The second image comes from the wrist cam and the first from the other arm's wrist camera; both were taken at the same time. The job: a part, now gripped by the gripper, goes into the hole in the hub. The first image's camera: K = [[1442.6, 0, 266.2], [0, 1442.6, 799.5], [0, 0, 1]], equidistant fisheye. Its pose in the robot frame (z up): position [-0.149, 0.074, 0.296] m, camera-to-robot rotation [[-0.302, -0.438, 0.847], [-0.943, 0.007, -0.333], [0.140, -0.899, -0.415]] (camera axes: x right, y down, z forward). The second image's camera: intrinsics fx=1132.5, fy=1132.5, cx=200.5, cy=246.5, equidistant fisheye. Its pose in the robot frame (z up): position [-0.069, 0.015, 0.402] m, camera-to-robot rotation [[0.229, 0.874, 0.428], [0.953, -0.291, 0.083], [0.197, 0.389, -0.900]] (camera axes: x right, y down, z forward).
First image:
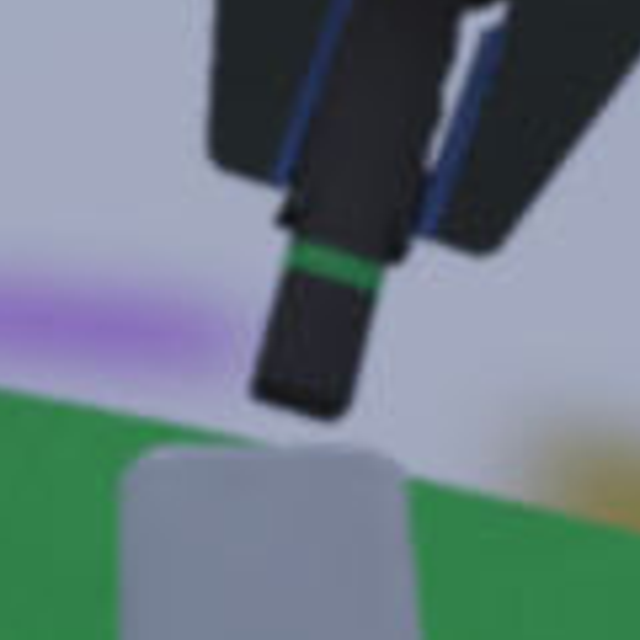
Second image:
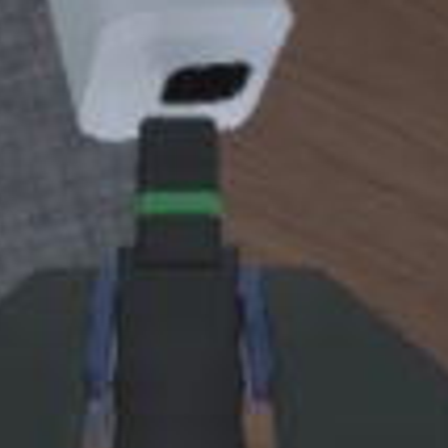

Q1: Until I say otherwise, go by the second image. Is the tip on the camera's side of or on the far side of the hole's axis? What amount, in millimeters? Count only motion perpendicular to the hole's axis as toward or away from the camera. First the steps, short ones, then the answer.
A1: The second image: tip at [178, 133], hole at [206, 84]
The first image: tip at [298, 402], hole at [230, 498]
Let g be the gap along the axis, d the offset away from the second image's camera, and s the offset to the right in the second image
s ≈ -5.0 mm
In the second image it looks 4.5 mm out along the axis: 0.85 g + 0.53 d + 0.01 s = 4.5
In the first image it looks 8.7 mm out along the axis: 0.9 g - 0.4 d + 0.18 s = 8.7
Solving: g = 8.5 mm, d = -5.0 mm
=> 5.0 mm to the camera's side
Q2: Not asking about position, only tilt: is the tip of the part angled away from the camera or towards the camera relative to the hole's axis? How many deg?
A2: 13 degrees away
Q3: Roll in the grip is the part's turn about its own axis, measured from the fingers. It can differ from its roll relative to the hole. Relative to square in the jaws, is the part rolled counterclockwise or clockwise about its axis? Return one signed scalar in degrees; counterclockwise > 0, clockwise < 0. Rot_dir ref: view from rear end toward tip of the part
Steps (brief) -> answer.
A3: Across its tip, its midline runs from [140, 133] to [215, 133]
Square in the fingers, that would run from [140, 133] to [215, 133]
So it's rolled about 0°
=> 0
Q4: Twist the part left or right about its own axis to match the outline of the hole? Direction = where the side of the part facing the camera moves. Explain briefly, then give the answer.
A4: Across its tip, its midline runs from [140, 133] to [215, 133]
Matched to the hole, that would run from [141, 129] to [214, 138]
So it's rolled about 11° left
=> Right
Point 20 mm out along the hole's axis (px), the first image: [222, 317]
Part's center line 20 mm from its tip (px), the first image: [345, 222]
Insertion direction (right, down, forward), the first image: [0.05, 0.97, -0.24]
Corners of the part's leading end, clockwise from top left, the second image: [139, 115], [216, 114], [215, 151], [141, 151]
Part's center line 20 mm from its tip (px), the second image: [178, 270]
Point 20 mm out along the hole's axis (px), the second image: [249, 221]
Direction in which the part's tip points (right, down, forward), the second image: [-0.01, -0.80, 0.60]
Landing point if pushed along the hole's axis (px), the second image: [160, 76]
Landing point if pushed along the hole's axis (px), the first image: [303, 483]
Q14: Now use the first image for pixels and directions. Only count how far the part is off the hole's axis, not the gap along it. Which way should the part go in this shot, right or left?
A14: It should go left.
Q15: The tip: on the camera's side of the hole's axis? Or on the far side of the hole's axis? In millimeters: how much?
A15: 2.2 mm to the camera's side
